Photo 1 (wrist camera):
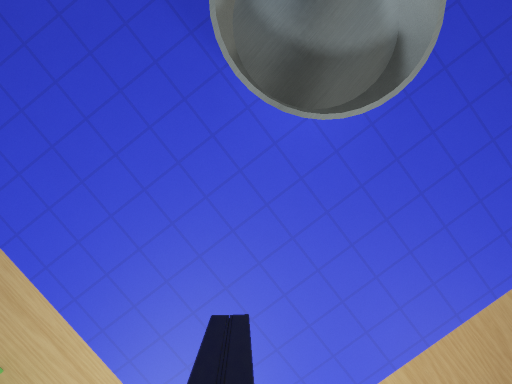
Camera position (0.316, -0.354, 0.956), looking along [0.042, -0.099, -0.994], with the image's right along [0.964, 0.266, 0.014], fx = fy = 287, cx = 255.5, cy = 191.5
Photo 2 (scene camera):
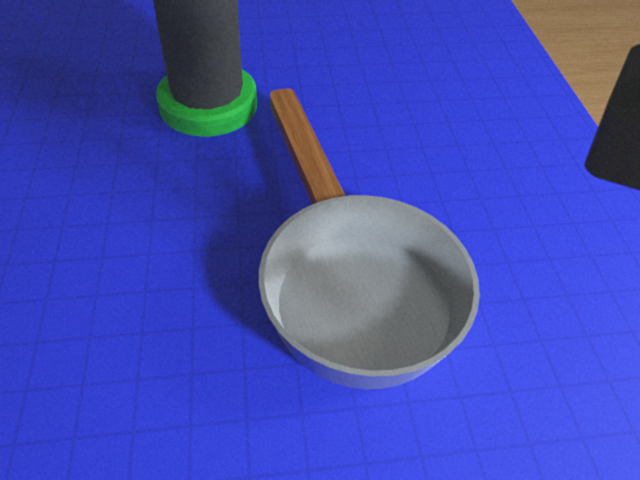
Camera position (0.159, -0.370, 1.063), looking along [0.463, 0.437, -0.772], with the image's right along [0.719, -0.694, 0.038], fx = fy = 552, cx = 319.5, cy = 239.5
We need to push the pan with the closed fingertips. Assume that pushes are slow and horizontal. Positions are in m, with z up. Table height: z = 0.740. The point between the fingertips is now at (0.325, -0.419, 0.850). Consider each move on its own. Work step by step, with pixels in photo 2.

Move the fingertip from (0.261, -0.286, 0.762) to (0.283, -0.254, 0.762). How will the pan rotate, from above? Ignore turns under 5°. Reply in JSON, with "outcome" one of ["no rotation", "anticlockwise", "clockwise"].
Center of mass: (358, 280)
Path: (325, 397) to (315, 337)
Looking along the push, its line passes 0.037 m left of the center of mass.
Pushing on the left turns it clockwise.
Answer: {"outcome": "clockwise"}

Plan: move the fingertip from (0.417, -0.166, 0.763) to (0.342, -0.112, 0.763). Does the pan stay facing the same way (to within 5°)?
Center of mass: (358, 280)
Path: (360, 164) to (244, 172)
Looking along the push, its line passes 0.103 m right of the center of mass.
Pushing on the right turns it counterclockwise.
Answer: No.

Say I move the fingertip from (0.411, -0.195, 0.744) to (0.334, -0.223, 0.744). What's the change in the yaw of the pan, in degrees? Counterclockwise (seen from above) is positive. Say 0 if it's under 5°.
Center of mass: (358, 280)
Path: (379, 204) to (336, 278)
Looking along the push, its line passes 0.016 m right of the center of mass.
Pushing on the right turns it counterclockwise.
Answer: 16
